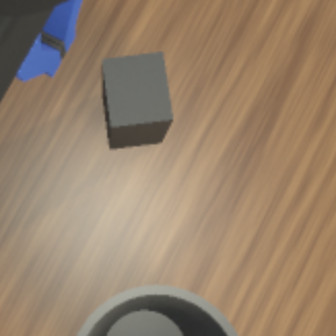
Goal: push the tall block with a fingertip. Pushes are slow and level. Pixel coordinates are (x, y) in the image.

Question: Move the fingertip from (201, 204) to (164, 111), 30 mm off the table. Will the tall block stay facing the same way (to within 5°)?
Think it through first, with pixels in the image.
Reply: In the image, it goes mostly up.
The center of mass is at (134, 104).
The push's line passes right of the center of mass.
Pushing up, right of the center of mass, turns it counterclockwise.
Answer: No.
